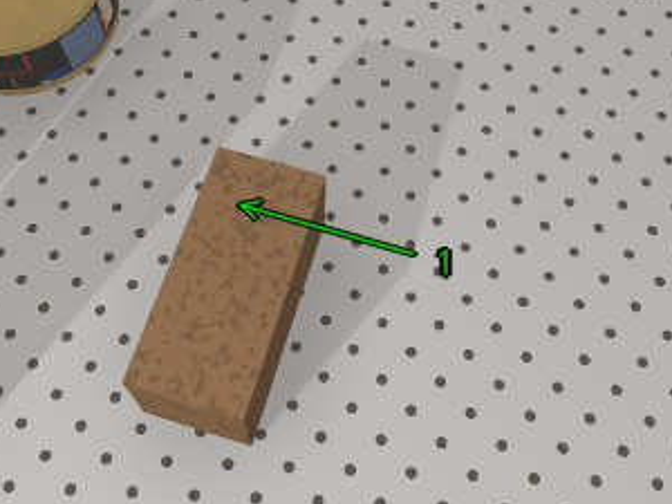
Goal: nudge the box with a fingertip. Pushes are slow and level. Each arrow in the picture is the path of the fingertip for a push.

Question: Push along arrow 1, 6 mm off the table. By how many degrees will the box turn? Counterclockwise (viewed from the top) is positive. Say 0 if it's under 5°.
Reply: 46
